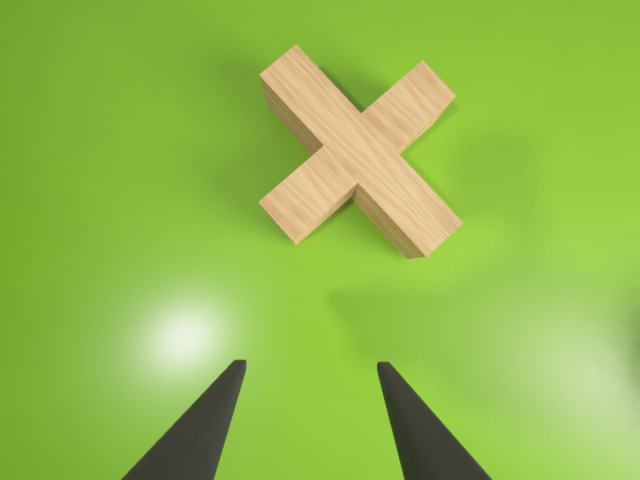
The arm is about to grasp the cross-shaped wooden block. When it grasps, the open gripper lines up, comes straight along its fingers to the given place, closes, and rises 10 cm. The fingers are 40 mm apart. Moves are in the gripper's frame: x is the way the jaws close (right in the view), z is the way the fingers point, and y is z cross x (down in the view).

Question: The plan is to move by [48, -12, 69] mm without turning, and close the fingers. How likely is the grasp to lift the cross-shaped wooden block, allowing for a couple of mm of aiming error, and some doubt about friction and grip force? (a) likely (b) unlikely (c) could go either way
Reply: b
